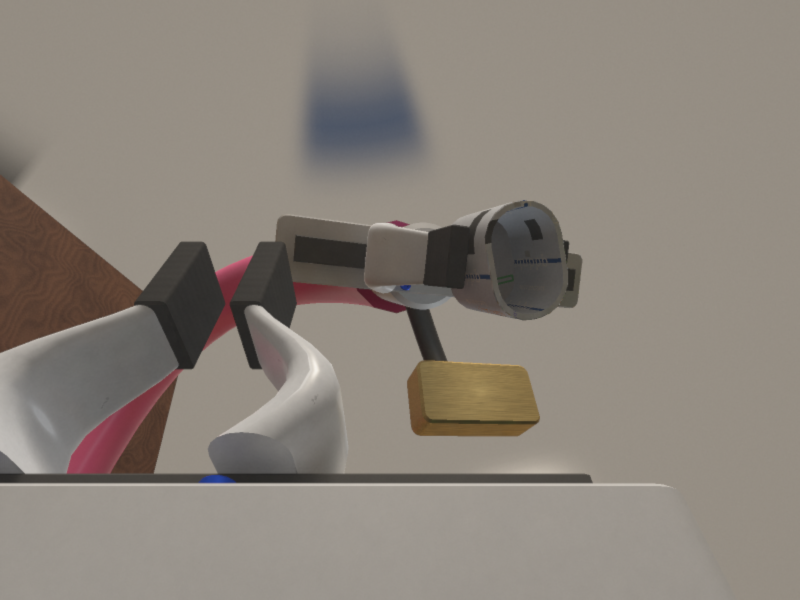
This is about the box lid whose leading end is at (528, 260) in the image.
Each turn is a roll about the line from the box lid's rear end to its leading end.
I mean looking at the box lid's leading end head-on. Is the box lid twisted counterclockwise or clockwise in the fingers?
Counterclockwise
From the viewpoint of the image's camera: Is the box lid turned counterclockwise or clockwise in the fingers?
Counterclockwise
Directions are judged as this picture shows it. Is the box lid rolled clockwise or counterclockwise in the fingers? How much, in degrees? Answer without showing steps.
Counterclockwise, 17.9°
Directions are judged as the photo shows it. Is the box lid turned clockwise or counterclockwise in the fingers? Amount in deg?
Counterclockwise, 17.9°
